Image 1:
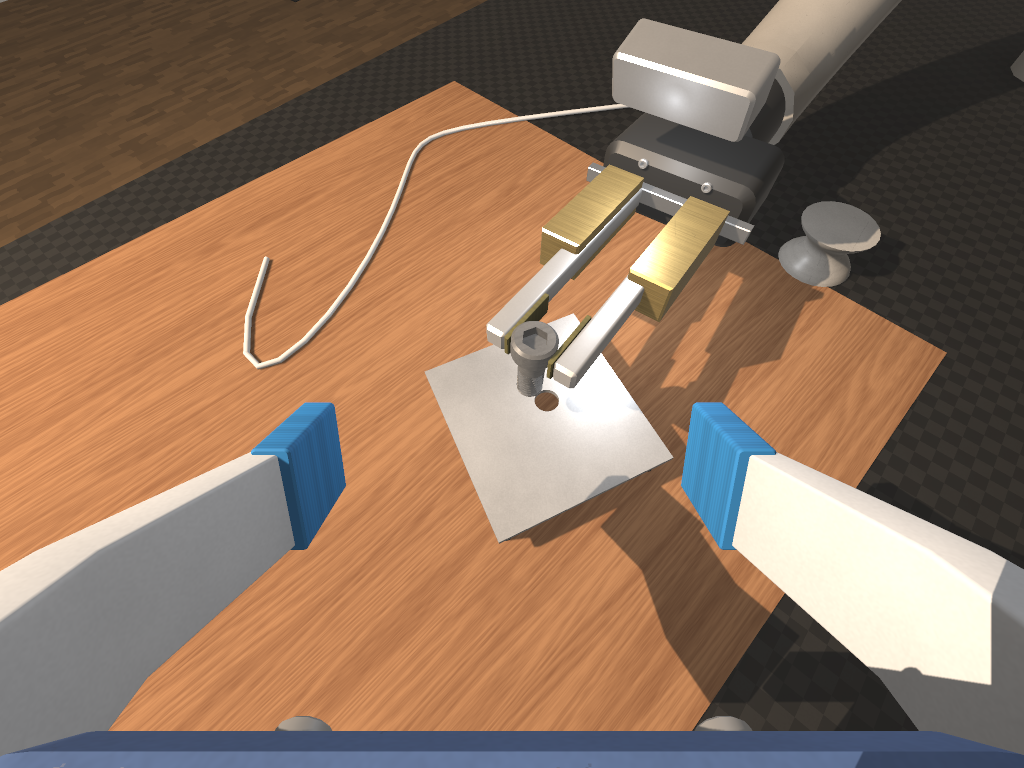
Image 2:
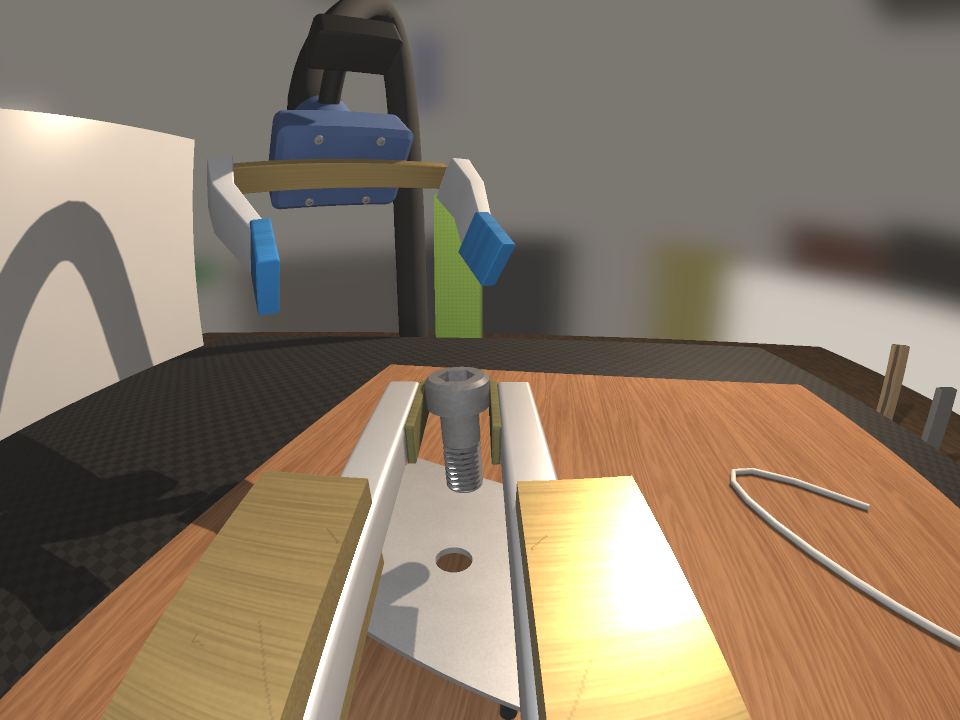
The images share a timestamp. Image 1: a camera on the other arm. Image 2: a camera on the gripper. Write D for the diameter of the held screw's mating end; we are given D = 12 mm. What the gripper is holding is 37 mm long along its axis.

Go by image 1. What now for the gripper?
Tilt the held screw's top 3° left, pivoting on its leading end. Move the held screw 9 mm right and 7 mm away from the camera. Then guide it straight in.
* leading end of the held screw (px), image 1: x=529, y=385
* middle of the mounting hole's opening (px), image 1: x=546, y=400
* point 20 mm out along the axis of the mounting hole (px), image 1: x=548, y=379
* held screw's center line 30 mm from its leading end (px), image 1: x=533, y=348
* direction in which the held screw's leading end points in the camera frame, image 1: [-0.03, 0.50, 0.86]
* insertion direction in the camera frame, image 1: [0.02, 0.51, 0.86]
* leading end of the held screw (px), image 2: x=464, y=483
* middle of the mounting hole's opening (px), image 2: x=453, y=559
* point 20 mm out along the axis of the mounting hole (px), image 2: x=451, y=514
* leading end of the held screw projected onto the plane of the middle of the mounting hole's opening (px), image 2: x=466, y=540
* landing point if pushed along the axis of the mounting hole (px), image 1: x=529, y=411
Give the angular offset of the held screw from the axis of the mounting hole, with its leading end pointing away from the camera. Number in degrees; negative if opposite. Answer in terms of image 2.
1
